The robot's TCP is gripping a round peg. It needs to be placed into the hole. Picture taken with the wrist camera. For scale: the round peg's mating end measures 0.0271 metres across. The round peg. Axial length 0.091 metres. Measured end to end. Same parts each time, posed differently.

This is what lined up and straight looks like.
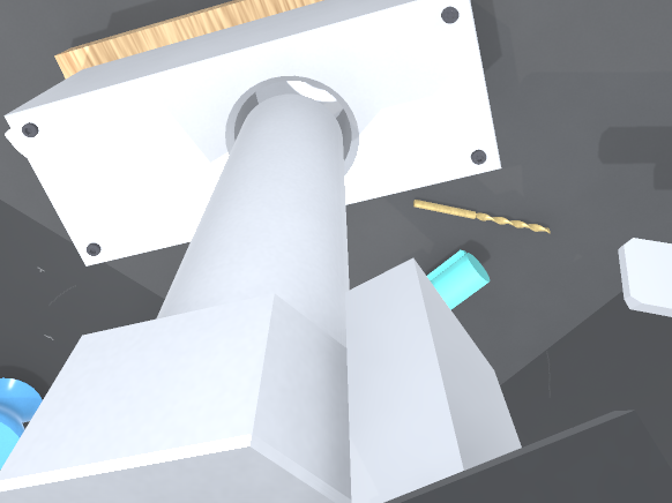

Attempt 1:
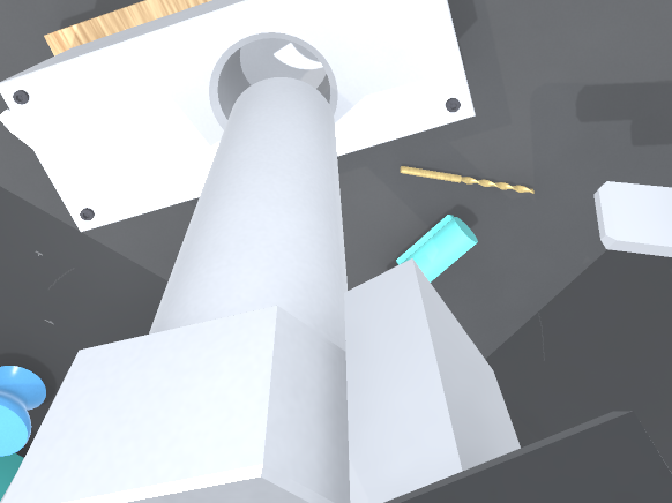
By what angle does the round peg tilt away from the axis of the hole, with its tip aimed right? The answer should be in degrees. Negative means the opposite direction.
-2
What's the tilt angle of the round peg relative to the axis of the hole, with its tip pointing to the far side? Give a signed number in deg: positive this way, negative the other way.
-4
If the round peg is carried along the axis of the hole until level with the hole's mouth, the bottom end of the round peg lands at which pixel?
(285, 110)
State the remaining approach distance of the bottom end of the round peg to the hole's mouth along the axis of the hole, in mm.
10.9 mm

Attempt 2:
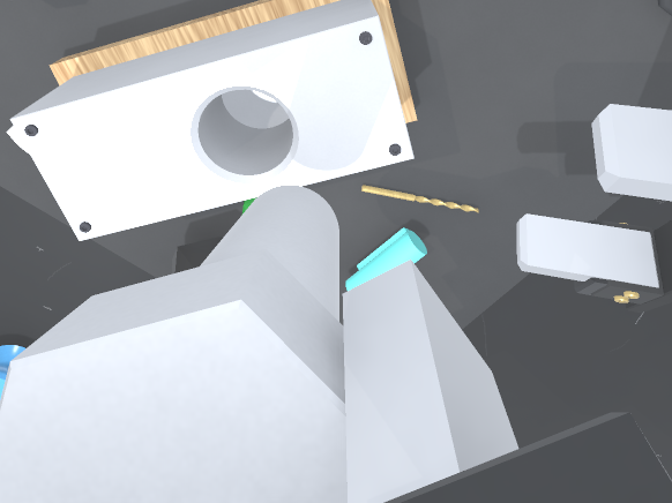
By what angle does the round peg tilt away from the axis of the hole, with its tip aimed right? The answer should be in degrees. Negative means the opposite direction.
7
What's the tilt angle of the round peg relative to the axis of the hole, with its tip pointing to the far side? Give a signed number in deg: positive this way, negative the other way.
21
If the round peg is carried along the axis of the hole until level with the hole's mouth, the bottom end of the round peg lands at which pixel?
(297, 170)
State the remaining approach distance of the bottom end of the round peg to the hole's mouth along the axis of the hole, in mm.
34.1 mm

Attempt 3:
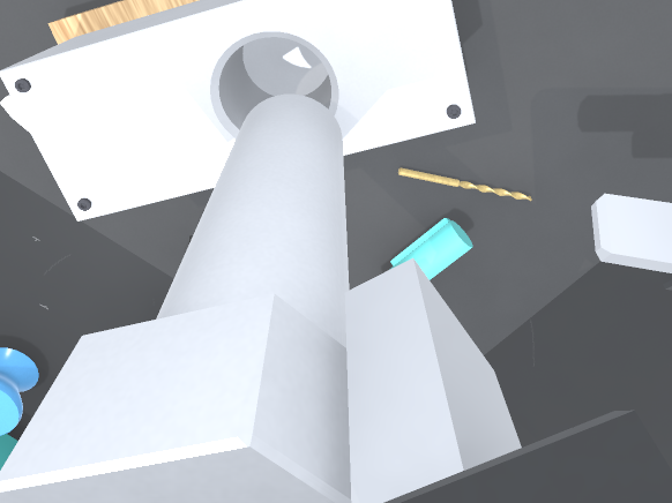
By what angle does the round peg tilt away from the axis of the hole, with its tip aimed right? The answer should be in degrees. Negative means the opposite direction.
0
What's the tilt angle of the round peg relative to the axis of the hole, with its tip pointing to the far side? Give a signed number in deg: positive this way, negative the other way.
0
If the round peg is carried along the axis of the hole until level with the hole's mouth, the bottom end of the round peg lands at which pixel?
(294, 126)
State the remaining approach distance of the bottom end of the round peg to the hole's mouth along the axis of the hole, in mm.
10.6 mm

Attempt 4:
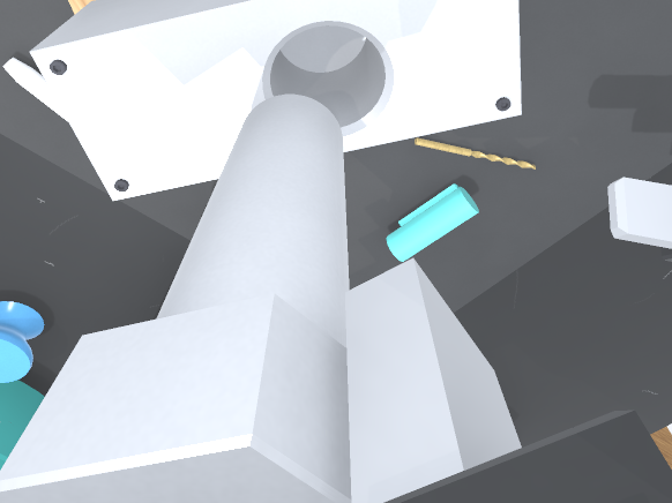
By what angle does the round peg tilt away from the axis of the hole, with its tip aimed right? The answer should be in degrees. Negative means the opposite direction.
4
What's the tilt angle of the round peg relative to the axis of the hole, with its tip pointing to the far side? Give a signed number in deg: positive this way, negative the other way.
9
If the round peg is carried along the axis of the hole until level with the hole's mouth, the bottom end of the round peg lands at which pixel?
(291, 122)
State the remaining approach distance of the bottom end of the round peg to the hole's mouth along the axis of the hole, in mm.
10.1 mm

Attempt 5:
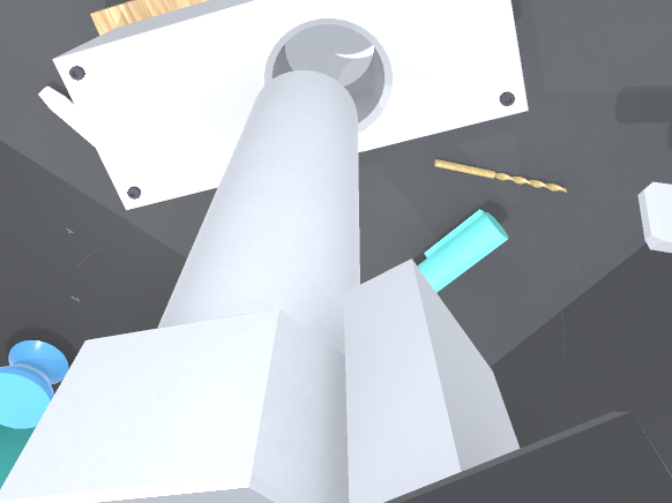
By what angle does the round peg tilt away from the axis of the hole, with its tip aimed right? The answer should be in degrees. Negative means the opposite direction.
2
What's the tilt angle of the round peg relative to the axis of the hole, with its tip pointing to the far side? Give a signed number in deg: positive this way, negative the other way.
-5
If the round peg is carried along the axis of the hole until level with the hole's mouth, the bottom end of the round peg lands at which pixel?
(307, 101)
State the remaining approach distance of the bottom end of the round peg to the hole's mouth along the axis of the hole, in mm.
12.7 mm

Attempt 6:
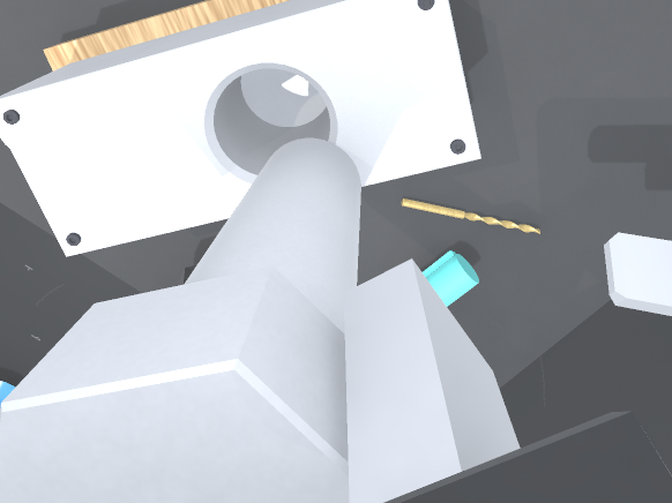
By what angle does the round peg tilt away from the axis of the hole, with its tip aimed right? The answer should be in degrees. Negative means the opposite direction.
5
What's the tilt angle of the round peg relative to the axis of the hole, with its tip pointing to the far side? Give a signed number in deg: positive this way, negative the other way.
7
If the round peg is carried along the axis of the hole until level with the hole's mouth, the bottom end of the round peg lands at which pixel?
(311, 180)
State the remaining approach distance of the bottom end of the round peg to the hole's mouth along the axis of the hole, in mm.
3.2 mm

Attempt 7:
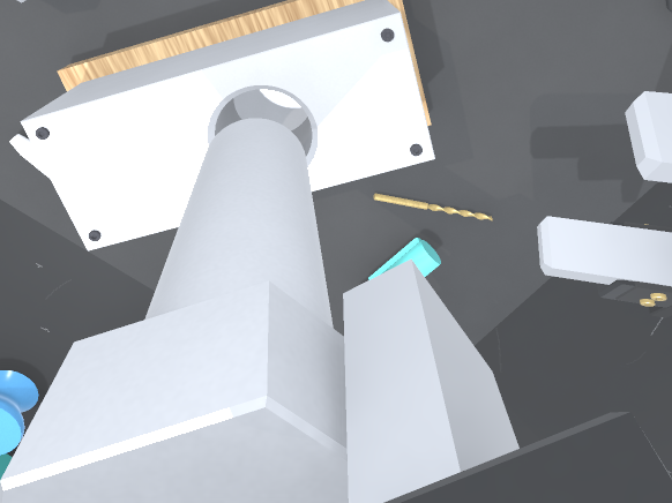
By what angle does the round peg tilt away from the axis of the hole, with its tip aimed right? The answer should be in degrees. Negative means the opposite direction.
-3
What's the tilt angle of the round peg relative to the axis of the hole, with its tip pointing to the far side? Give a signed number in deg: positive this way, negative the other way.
4
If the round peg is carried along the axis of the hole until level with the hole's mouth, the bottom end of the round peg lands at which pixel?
(265, 127)
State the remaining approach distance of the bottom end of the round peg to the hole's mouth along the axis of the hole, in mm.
27.2 mm
